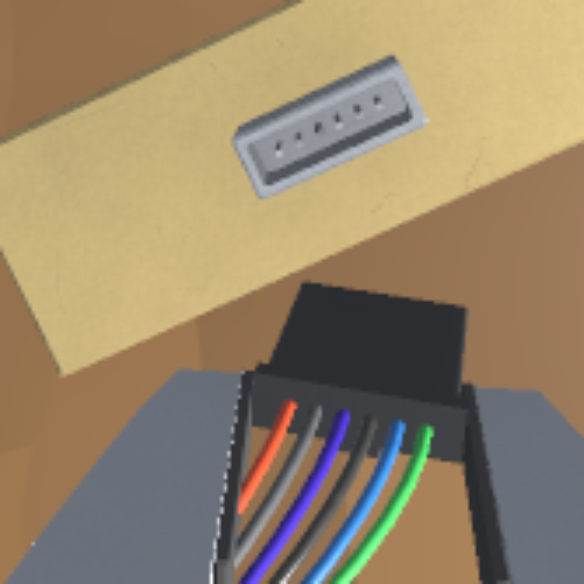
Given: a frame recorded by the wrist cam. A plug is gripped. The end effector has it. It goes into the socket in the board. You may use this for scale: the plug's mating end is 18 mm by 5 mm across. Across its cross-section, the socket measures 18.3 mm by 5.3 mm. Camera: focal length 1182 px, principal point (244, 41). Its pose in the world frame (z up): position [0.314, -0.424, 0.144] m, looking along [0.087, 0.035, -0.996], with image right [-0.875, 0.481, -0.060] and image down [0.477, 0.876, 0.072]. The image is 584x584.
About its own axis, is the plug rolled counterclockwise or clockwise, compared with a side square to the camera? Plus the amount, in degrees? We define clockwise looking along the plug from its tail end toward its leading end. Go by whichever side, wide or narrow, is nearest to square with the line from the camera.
7 degrees counterclockwise
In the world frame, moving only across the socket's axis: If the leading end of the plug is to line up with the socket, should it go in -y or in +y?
-y
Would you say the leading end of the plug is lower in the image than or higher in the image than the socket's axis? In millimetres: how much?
19.1 mm lower
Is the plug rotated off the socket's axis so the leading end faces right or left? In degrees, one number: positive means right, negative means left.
9
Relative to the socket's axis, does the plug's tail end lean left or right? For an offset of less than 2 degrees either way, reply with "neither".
left
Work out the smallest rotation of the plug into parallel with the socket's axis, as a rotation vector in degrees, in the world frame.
[3, -12, 0]
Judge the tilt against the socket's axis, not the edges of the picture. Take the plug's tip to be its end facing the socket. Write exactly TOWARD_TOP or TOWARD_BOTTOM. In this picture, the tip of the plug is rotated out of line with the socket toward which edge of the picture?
TOWARD_TOP
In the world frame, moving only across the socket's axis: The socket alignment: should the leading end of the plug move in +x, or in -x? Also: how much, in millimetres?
4.2 mm -x
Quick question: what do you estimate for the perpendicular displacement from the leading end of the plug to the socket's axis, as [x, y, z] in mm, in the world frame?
[-4.2, -19.5, 0.0]
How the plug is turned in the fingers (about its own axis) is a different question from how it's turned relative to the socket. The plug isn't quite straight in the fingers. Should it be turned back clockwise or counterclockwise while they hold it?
It should be turned back counterclockwise, 2 degrees.
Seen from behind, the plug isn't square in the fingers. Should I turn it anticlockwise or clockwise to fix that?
anticlockwise
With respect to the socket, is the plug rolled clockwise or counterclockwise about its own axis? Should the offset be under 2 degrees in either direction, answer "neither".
clockwise
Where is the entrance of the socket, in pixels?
(329, 132)
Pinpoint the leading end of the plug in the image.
(381, 313)
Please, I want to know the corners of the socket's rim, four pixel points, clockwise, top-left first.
(244, 145), (394, 75), (414, 118), (265, 187)
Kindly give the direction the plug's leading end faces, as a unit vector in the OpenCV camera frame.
[0.22, -0.22, 0.95]
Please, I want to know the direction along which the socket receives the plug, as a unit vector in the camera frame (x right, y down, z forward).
[0.06, -0.07, 1.00]
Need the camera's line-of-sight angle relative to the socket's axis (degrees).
9
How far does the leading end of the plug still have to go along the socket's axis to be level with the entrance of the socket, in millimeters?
Hard to tell from nearly end-on: probably 0 to 11 mm. A side view would help.
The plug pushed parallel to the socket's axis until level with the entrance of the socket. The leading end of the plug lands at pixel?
(379, 301)
